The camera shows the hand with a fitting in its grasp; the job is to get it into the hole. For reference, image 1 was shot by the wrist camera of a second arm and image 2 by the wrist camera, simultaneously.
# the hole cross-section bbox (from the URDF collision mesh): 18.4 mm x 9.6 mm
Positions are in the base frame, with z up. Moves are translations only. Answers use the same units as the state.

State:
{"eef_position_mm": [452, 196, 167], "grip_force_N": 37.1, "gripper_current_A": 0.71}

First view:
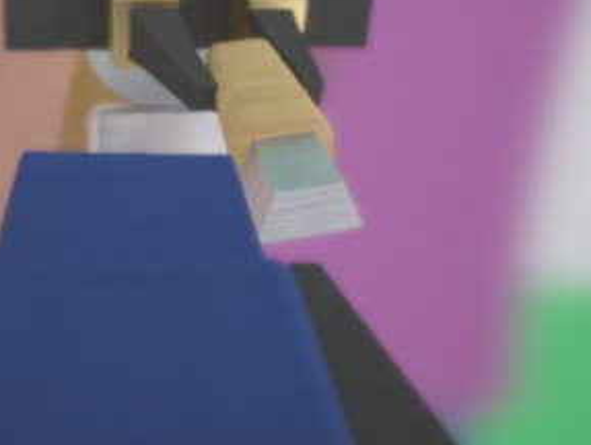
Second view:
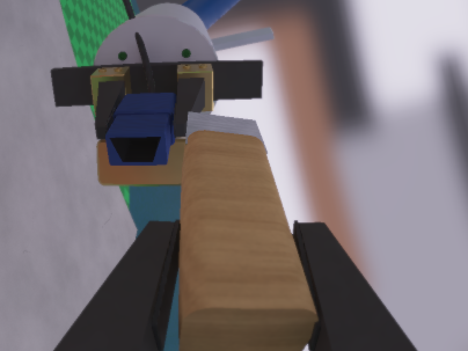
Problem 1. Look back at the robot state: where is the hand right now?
[452, 196, 167]
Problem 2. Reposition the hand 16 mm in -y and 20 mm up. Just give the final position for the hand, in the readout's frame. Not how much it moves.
[452, 180, 187]
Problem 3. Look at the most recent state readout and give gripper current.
0.71 A
